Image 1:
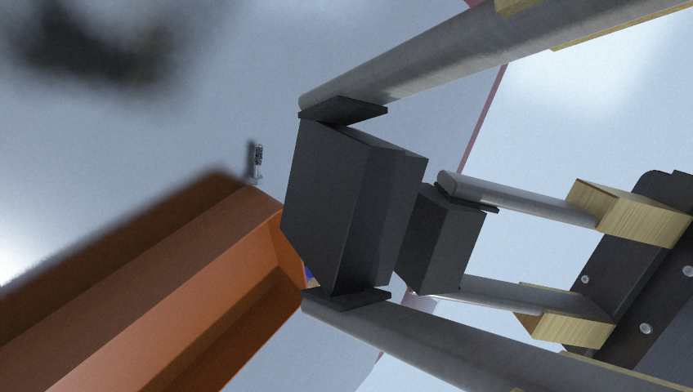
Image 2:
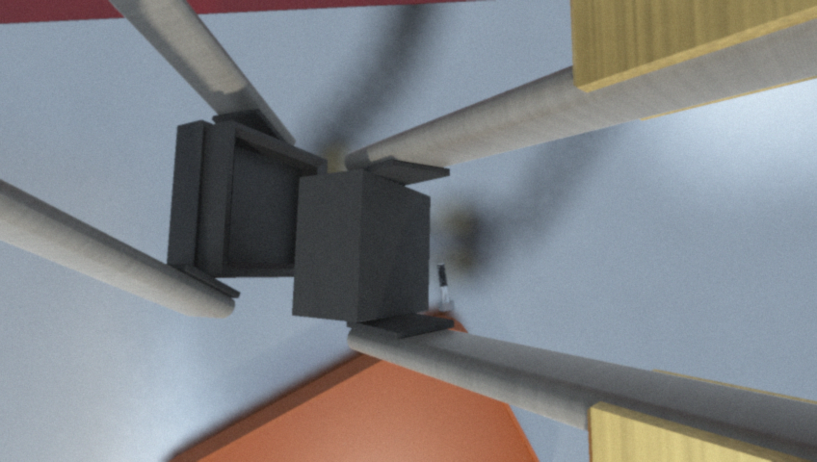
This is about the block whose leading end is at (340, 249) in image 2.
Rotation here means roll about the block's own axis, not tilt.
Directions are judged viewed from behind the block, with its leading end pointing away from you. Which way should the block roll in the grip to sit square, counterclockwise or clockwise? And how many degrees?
Counterclockwise, 5 degrees
